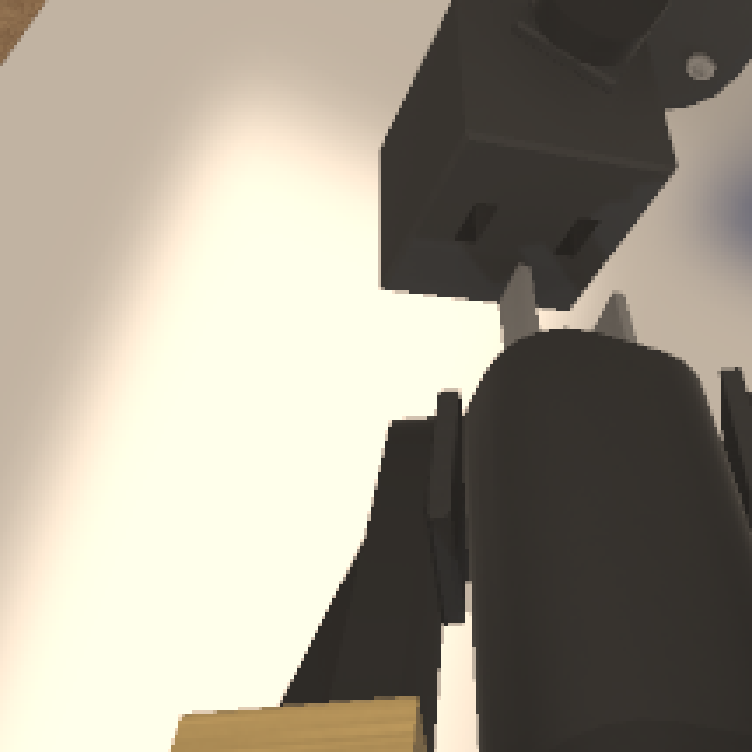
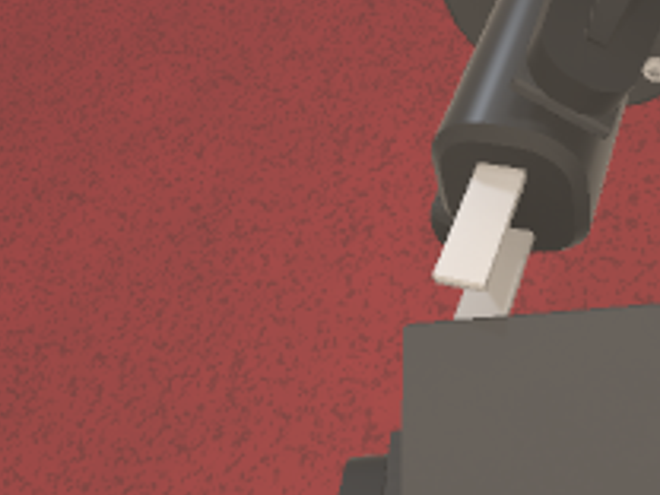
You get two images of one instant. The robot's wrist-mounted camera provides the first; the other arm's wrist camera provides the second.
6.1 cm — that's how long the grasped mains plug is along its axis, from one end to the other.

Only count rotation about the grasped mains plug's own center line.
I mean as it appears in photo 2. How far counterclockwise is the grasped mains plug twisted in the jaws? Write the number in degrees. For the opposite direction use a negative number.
+28
